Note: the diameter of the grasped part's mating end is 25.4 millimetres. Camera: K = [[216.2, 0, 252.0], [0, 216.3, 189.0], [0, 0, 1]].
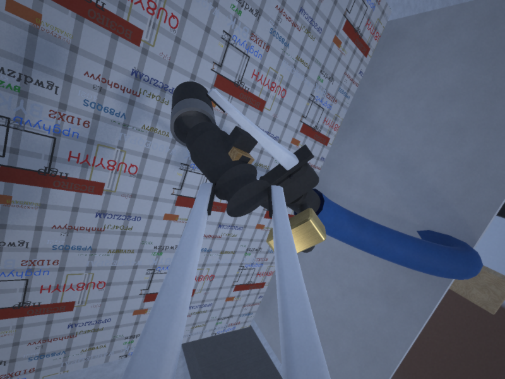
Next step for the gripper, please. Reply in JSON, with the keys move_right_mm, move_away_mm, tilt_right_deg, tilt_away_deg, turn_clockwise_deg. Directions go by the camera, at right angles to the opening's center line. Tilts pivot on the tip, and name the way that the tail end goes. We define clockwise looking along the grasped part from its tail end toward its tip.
{"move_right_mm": -5.6, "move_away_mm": -0.1, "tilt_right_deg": -20, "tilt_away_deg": -4, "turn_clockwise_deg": 0}
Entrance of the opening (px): [194, 129]
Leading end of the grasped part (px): [203, 138]
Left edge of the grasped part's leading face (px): [186, 142]
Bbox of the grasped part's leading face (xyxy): [186, 121, 219, 152]
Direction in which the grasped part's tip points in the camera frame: [-0.53, -0.68, 0.51]
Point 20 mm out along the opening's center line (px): [195, 145]
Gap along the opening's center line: 12 mm
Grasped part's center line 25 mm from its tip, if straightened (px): [205, 160]
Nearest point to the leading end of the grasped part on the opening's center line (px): [194, 138]
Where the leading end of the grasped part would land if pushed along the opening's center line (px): [202, 129]
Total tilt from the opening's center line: 20°
